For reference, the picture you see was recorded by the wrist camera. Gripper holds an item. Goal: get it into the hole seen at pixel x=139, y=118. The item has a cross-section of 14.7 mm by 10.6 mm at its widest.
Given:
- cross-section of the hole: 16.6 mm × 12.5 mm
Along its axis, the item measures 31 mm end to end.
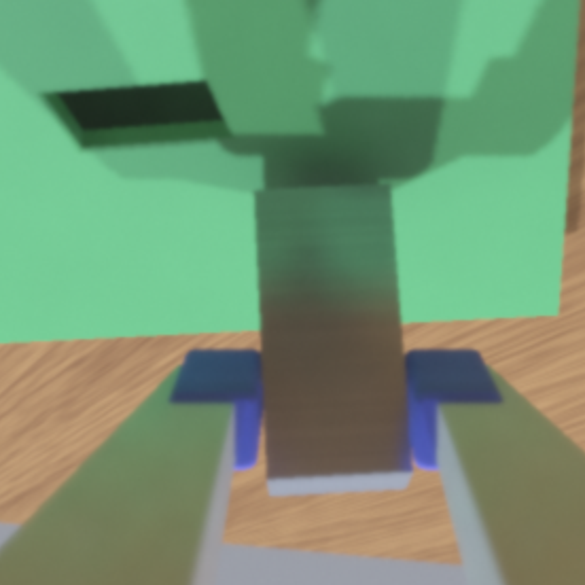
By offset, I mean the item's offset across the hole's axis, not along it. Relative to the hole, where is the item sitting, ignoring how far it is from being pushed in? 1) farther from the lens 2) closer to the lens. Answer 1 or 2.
1

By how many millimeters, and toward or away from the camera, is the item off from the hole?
12.0 mm away from the camera.

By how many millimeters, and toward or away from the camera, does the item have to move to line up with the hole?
12.0 mm toward the camera.

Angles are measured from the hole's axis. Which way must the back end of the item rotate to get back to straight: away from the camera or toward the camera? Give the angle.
Toward the camera, 3°

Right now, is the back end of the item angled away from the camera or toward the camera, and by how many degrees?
Away from the camera, 3 degrees

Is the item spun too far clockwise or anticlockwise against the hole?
clockwise

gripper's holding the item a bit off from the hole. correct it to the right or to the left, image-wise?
to the left

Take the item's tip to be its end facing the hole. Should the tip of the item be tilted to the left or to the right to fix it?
The tip should be tilted to the right.

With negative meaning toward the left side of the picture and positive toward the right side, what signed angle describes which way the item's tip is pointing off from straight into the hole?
-3°
